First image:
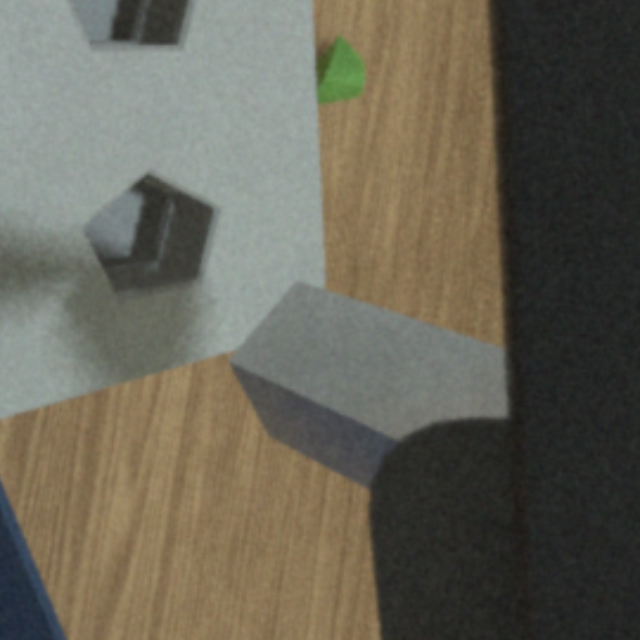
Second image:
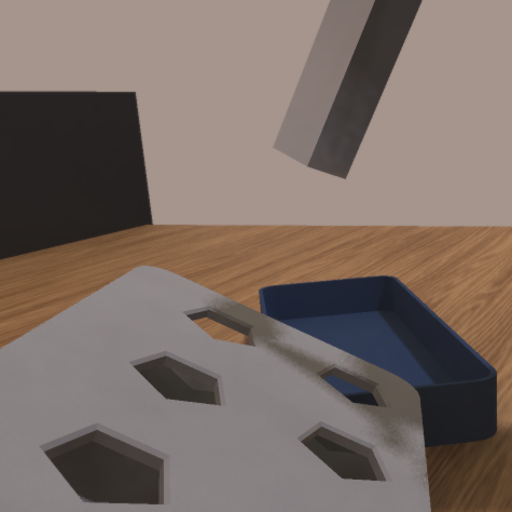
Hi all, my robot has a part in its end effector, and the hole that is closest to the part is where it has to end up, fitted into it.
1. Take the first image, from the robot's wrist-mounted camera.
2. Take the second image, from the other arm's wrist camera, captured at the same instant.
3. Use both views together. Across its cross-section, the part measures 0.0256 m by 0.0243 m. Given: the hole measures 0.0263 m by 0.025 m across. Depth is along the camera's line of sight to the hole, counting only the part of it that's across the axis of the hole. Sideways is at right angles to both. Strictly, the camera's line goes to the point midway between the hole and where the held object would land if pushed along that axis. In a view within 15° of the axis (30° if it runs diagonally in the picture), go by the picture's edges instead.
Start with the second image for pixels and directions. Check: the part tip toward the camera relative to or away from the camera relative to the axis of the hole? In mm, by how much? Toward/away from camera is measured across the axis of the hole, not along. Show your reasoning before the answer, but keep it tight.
The second image: leading end at (310, 162), hole at (224, 325)
The first image: leading end at (305, 357), hole at (156, 238)
Let g be the gap along the axis, d the offset away from the second image's camera, and s the offset to the right in the second image
s ≈ 4.9 mm
In the second image it looks 60.4 mm out along the axis: 0.94 g + 0.35 d = 60.4
In the first image it looks 8.9 mm across the axis (down is positive): 0.79 d + 0.61 s = 8.9
Solving: g = 61.5 mm, d = 7.5 mm
Answer: Away, 7.5 mm

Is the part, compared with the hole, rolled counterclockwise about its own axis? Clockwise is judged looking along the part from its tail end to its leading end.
Yes

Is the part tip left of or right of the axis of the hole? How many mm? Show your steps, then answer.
Leading end at (310, 162), hole at (224, 325)
Gap along the axis ≈ 61.6 mm
Pushed straight in, it lands at (239, 324)
Its miss has a component of 14.1 px right
Scale that way ≈ 2.9 px/mm
Offset = 14.1 / 2.9 = 4.9 mm
Answer: Right, 4.9 mm
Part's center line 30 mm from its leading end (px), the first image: (427, 408)
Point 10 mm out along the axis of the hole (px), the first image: (178, 247)
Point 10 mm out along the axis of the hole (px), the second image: (234, 300)
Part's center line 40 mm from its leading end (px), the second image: (359, 41)
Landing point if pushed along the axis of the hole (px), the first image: (138, 278)

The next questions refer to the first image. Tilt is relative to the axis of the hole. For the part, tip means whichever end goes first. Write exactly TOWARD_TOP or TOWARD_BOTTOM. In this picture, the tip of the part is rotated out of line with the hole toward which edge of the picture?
TOWARD_BOTTOM

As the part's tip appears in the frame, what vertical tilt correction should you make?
Tip tilted up
